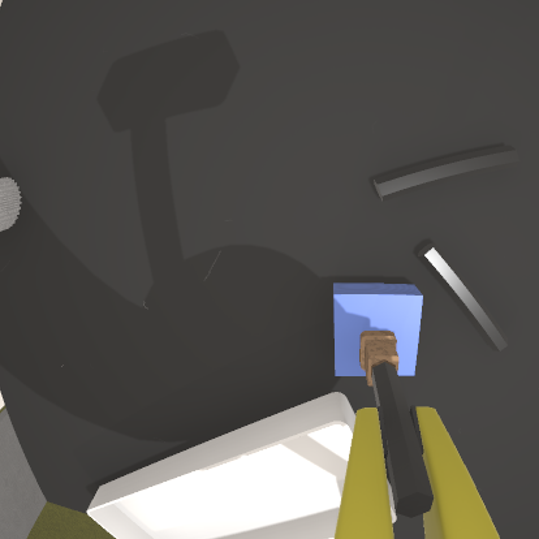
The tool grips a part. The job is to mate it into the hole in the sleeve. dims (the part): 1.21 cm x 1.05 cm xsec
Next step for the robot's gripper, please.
It's lined up and straight, so push it straight in.

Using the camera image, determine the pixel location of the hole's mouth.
(383,371)

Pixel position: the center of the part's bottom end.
(383,373)

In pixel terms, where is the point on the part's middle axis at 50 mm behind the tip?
(401,448)

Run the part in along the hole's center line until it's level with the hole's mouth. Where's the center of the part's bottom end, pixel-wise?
(383,371)

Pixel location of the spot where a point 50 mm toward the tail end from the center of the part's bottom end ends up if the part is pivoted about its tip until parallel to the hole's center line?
(402,448)

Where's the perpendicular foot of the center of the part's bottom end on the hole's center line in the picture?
(383,373)
